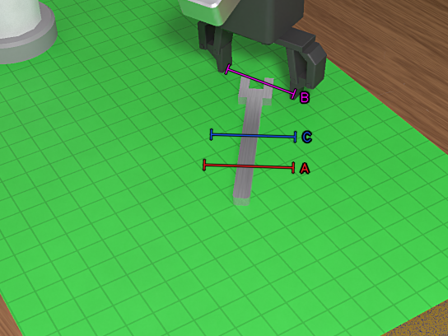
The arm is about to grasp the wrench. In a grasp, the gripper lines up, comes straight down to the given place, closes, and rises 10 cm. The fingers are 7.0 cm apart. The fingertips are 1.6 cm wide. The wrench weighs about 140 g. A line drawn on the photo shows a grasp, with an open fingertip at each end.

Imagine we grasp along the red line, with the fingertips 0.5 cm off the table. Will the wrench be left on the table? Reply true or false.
false
